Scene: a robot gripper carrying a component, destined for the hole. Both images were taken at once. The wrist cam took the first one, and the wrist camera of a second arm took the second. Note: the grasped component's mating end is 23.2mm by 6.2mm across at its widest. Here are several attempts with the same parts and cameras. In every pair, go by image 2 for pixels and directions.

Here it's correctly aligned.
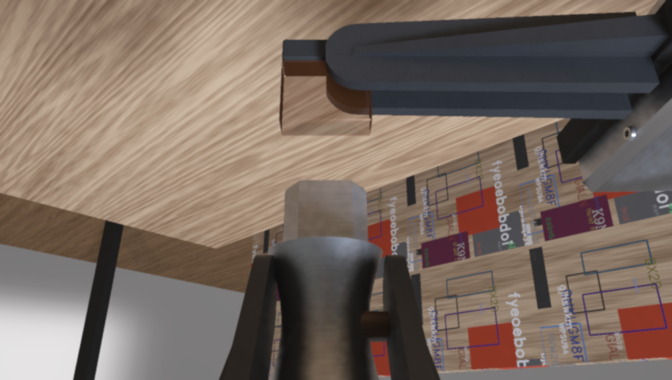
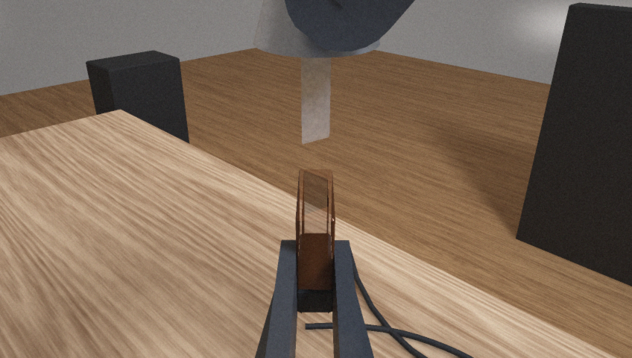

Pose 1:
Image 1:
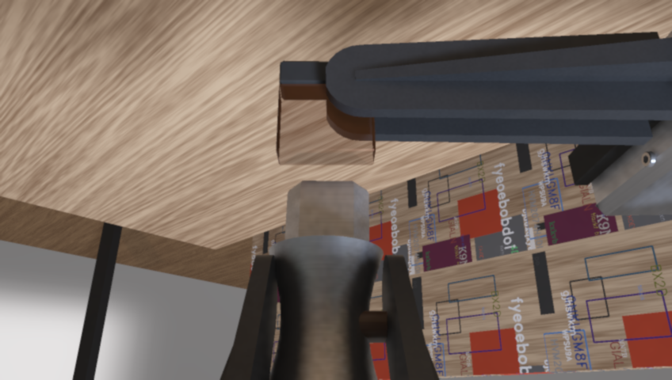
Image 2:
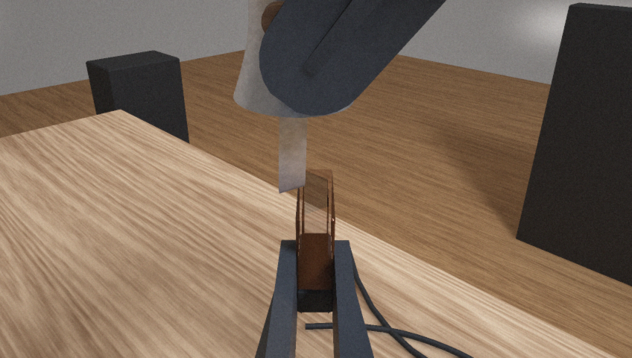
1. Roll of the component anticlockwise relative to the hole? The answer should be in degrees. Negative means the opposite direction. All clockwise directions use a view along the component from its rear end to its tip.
+2

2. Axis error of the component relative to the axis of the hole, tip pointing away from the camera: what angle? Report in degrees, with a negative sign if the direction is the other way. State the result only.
-1

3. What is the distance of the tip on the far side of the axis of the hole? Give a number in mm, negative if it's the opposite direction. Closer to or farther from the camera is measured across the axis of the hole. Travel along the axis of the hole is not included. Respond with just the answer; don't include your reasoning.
-0.3

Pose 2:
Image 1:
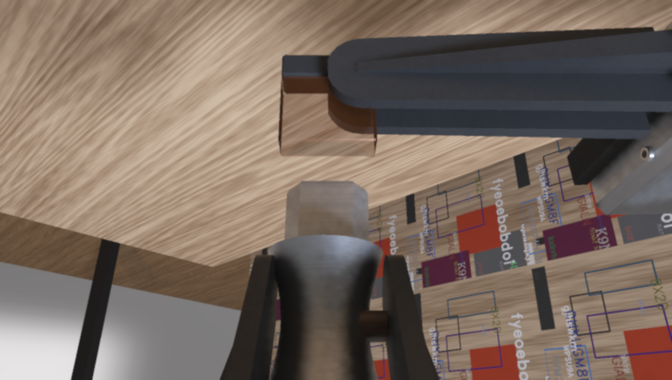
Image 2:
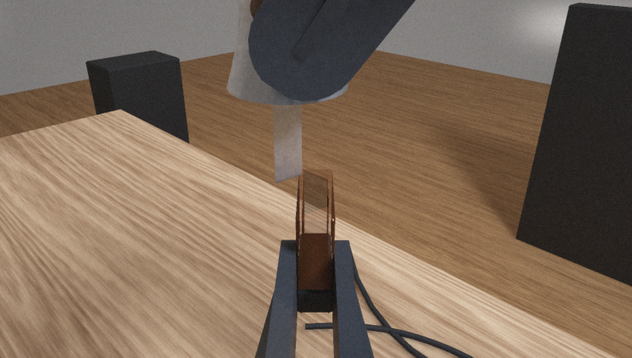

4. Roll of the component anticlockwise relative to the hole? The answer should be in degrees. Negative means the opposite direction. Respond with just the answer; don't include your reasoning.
+2

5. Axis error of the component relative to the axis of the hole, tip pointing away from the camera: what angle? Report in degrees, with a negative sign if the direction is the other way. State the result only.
-1

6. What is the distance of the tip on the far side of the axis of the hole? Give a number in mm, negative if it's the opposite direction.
+0.4

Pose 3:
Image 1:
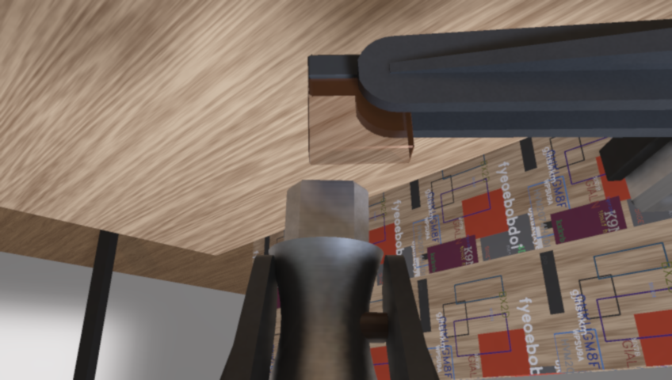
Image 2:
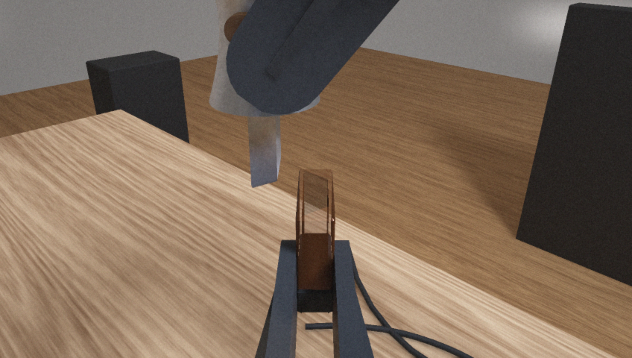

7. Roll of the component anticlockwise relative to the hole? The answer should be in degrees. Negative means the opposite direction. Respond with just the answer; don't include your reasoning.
0

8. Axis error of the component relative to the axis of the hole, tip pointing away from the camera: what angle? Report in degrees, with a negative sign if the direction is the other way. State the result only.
-2

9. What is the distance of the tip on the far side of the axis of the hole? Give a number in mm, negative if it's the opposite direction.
+9.3

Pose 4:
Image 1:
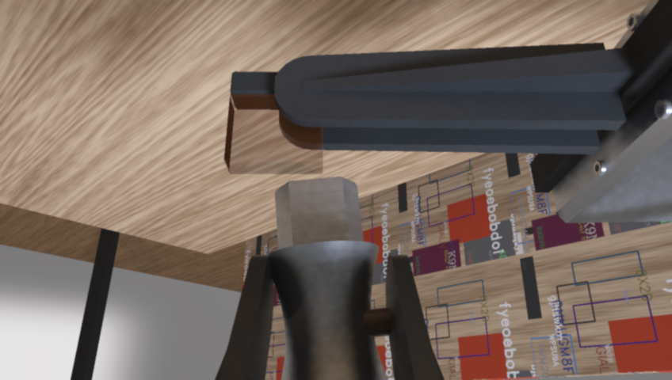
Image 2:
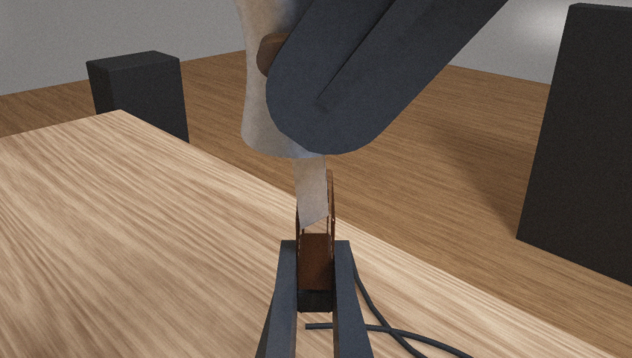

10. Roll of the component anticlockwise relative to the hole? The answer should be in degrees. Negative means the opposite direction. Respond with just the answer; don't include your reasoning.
0

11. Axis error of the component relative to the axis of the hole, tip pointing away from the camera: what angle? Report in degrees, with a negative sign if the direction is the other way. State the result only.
+5

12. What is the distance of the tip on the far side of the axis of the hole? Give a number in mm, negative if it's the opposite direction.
-11.4
